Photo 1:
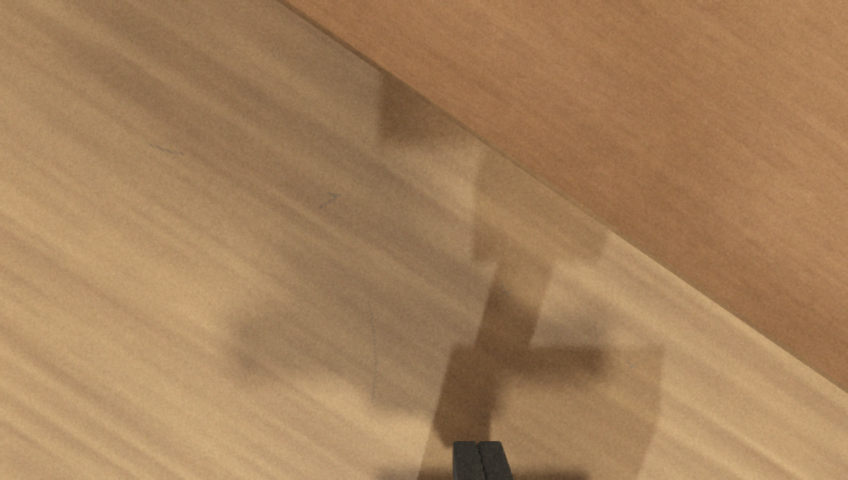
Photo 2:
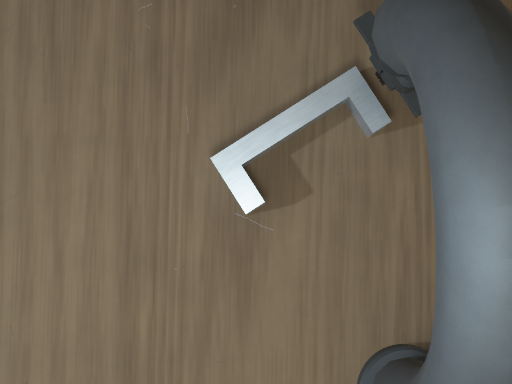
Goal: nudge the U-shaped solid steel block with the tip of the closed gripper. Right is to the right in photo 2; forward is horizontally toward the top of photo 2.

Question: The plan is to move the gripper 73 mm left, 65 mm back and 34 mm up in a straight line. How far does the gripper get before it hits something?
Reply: About 19 mm
